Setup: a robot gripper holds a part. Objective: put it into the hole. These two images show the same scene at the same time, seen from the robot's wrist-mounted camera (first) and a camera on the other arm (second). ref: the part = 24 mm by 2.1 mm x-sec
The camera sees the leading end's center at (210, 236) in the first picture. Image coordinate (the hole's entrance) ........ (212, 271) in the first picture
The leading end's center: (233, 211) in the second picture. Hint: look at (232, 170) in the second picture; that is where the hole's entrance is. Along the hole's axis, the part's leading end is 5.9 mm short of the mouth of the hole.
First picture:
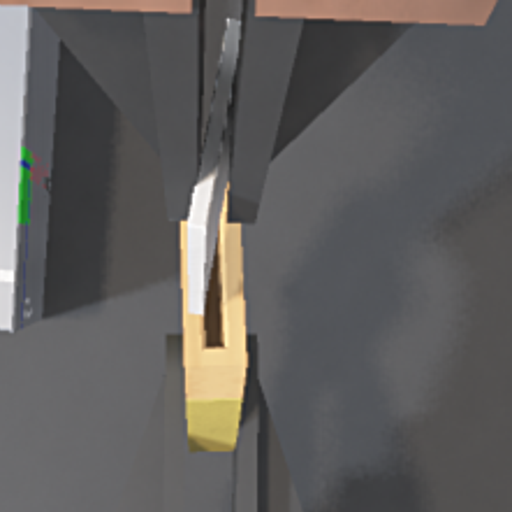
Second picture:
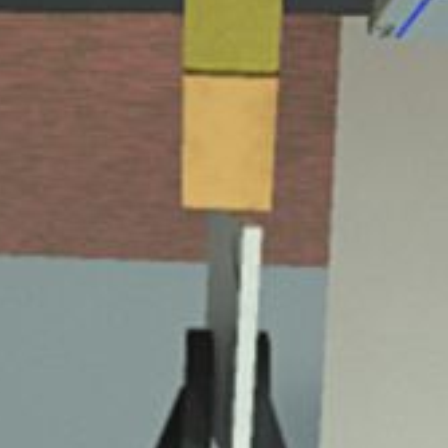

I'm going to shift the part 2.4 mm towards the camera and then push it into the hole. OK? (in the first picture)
Not yet. Swing the part's back end 10° away from the camera, pivoting on its leading end. Turn it 13° counterclockwise, as seen from its back end. Then make that move, and push it straight in.
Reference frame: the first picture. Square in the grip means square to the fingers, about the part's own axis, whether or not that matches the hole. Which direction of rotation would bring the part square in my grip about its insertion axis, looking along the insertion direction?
Counterclockwise
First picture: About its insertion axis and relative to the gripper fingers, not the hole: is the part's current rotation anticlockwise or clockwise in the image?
clockwise
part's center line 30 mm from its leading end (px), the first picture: (216, 132)
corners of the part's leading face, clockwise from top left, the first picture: (218, 157), (231, 160), (202, 315), (188, 312)
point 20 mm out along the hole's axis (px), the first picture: (214, 194)
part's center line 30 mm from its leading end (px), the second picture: (223, 431)
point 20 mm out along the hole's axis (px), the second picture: (226, 320)
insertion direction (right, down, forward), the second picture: [0.03, -0.89, -0.45]
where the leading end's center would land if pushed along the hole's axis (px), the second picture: (235, 165)
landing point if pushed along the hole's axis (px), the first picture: (209, 257)
